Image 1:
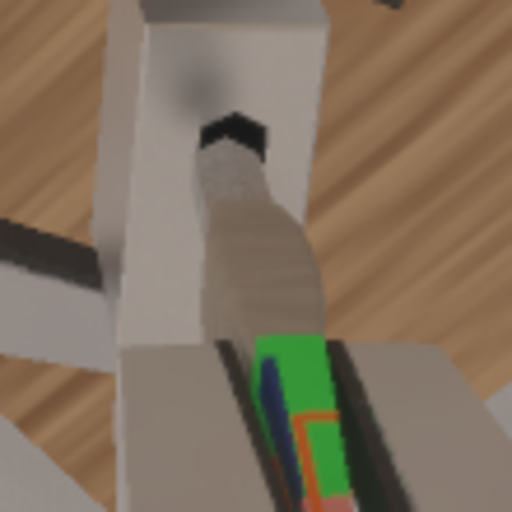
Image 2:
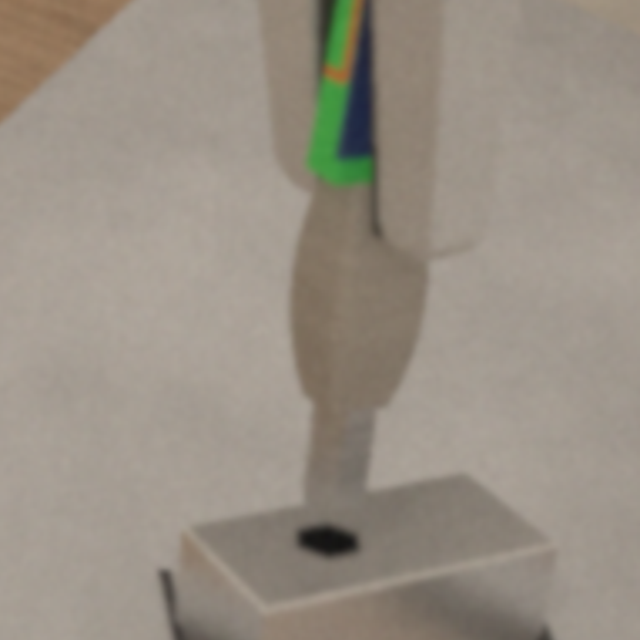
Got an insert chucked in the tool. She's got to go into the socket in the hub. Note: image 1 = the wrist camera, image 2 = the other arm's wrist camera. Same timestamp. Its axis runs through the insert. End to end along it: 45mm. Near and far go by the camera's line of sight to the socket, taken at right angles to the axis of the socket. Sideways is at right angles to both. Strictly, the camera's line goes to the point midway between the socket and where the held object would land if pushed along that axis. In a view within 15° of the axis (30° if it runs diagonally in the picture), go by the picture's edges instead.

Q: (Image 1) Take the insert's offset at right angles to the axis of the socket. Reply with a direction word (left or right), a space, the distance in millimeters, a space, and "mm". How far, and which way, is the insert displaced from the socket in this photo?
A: left 1 mm
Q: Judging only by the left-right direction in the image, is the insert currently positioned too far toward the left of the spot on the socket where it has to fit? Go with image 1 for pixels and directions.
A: Yes
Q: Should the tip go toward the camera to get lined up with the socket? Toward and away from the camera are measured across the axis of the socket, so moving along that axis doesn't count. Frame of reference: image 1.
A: No
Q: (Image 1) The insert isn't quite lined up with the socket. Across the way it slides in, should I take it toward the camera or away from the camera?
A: away
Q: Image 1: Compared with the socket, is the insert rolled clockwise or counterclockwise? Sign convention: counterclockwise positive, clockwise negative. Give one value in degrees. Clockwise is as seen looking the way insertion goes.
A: 1
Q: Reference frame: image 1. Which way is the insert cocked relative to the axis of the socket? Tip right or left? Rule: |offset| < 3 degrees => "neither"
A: neither
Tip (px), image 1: (223, 168)
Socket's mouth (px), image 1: (232, 145)
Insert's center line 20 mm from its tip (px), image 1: (268, 336)
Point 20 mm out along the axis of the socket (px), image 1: (283, 305)
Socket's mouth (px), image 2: (327, 540)
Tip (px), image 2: (332, 496)
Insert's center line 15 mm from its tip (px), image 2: (355, 314)
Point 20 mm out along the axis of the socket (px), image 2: (354, 302)
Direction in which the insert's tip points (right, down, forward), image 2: [-0.01, 0.86, 0.50]
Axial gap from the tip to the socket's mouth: 5 mm
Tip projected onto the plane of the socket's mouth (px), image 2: (325, 552)
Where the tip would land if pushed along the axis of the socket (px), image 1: (212, 132)
